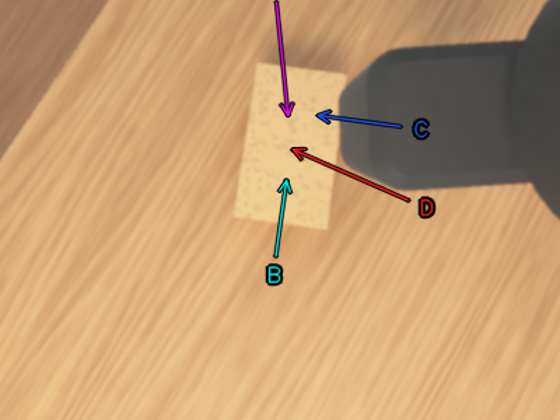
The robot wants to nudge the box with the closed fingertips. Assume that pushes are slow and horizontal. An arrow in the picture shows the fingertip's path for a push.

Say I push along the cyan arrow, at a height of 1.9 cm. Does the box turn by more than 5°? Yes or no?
No

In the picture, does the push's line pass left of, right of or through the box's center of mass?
Through it

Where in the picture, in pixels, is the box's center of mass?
[291, 147]

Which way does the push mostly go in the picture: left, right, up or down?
up

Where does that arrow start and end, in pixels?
From [275, 256] to [286, 180]
